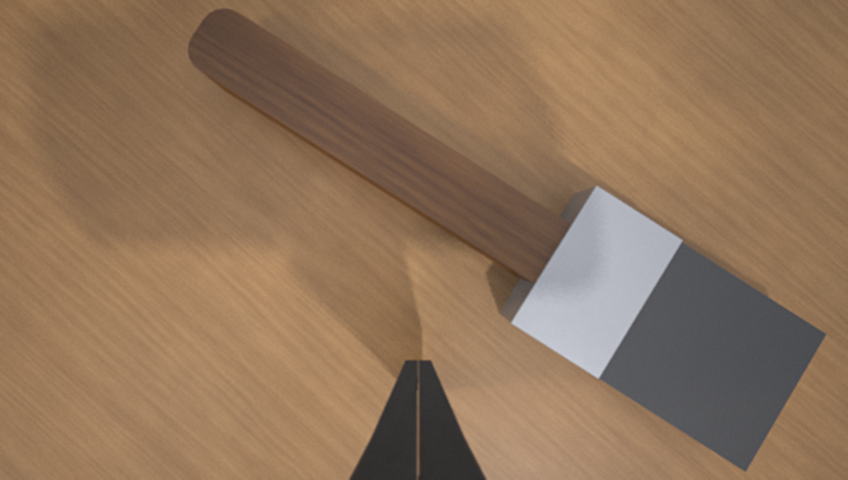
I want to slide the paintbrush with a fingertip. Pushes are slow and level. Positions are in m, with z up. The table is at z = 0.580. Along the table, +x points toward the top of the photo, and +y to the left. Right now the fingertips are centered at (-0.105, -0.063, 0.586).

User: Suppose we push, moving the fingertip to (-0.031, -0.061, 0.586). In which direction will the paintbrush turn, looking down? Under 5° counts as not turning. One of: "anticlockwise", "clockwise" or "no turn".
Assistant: clockwise
